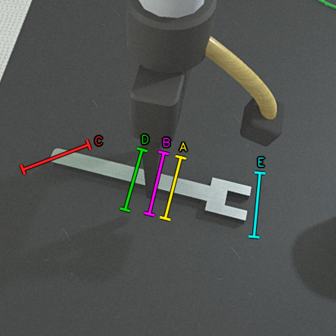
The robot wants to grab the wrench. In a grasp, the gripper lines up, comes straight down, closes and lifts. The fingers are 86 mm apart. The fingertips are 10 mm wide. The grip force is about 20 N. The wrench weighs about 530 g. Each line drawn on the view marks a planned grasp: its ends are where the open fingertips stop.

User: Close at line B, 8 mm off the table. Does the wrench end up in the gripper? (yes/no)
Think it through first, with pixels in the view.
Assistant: Open fingertips: (149, 214) and (163, 152)
Way in: clear.
The fingers overlap it by 4 mm from their tips.
Width at the pads: 20 mm
Once gripped, the pads press on it head-on.
Weight: about 530 g
Center of mass: (156, 182), 1 mm horizontally from the middle of where it's gripped
The pads can hold that.
Answer: yes
